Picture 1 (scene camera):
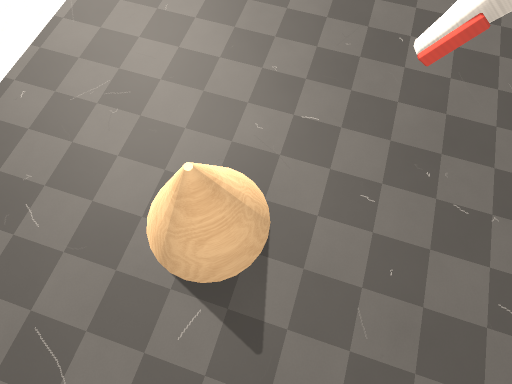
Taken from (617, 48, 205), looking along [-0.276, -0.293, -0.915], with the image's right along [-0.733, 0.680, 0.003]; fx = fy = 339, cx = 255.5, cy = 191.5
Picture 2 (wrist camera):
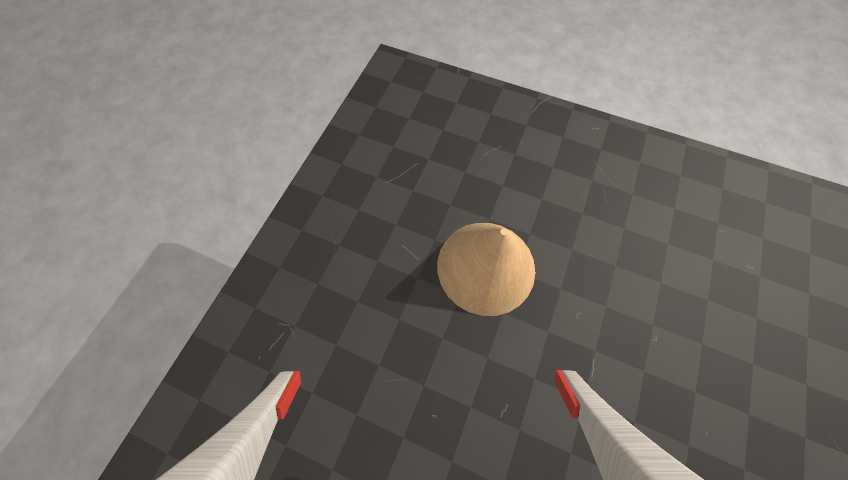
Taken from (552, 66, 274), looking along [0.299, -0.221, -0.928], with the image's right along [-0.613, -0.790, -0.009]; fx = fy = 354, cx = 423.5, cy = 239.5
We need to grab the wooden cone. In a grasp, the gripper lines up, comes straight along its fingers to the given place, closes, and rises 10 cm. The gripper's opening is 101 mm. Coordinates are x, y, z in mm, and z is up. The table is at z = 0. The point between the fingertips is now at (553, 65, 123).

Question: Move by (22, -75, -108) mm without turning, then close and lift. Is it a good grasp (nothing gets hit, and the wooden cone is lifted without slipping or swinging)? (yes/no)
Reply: no

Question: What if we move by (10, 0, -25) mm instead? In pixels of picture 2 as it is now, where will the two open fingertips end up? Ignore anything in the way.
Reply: (307, 360) and (521, 359)

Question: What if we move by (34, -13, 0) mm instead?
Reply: (287, 290) and (519, 288)

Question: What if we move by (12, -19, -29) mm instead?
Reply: (340, 331) and (544, 330)

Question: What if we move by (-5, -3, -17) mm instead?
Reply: (325, 380) and (554, 379)
